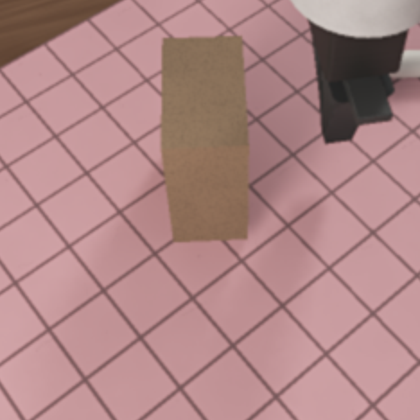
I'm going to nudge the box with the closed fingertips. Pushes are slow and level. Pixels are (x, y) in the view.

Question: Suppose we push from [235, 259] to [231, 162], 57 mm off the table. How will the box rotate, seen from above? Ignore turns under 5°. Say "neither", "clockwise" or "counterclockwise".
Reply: counterclockwise
